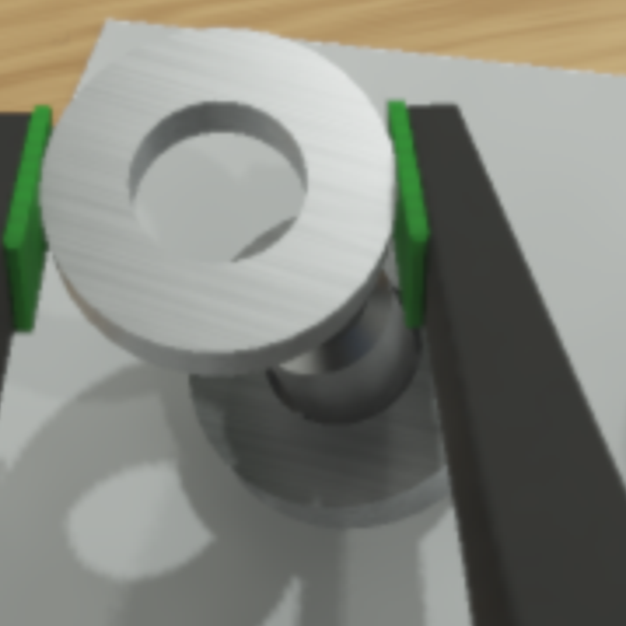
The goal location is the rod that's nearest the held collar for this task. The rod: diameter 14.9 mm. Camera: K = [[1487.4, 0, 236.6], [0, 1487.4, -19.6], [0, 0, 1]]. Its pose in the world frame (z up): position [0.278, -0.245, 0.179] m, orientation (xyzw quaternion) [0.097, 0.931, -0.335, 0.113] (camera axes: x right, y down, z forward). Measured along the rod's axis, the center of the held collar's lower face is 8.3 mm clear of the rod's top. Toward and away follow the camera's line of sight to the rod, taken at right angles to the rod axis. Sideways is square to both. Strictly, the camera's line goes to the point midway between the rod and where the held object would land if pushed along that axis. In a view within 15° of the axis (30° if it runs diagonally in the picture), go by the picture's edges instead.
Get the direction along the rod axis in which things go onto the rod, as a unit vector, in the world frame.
[0.00, 0.00, -1.00]
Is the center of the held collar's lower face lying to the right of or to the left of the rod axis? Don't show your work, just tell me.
left
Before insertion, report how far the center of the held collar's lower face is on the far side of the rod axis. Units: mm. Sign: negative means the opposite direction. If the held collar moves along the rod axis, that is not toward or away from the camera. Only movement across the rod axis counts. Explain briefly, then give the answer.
Lower end at (220, 209), rod at (315, 296)
Gap along the axis ≈ 8.3 mm
Pushed straight on, it lands at (242, 248)
Its miss has a component of 77.6 px to the far side
Scale that way ≈ 8.56 px/mm
Offset = 77.6 / 8.56 = 9.1 mm
=> 9.1
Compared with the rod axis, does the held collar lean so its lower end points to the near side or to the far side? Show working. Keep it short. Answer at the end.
Lower end at (220, 209)
10 mm back along its center line: (217, 164)
If it were straight, that would be at (190, 158)
The difference has a component of 15.8 px to the near side
At about 8.63 px/mm, that's 15.8 / 8.63 = 1.8 mm
Its tail end leans asin(1.8 / 10) = 10° that way, so its lower end points to the far side
=> far side
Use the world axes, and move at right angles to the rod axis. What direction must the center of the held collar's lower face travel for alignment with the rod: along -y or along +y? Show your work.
Move right ≈ 4.0 mm, along [-0.95, -0.32, 0.00]
Move to the far side ≈ -9.1 mm, along [0.32, -0.95, 0.00]
y: 4.0 × -0.32 + -9.1 × -0.95 = 7.4 mm
=> +y
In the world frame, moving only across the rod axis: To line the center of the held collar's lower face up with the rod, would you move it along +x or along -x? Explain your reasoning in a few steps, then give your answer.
Move right ≈ 4.0 mm, along [-0.95, -0.32, 0.00]
Move to the far side ≈ -9.1 mm, along [0.32, -0.95, 0.00]
x: 4.0 × -0.95 + -9.1 × 0.32 = -6.7 mm
=> -x
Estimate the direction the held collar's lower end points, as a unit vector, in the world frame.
[0.24, -0.11, -0.96]
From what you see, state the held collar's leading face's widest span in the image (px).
342
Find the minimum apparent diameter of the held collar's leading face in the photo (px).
312
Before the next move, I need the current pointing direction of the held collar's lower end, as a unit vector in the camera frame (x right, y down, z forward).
[0.02, 0.56, 0.83]
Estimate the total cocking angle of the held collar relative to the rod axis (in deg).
15
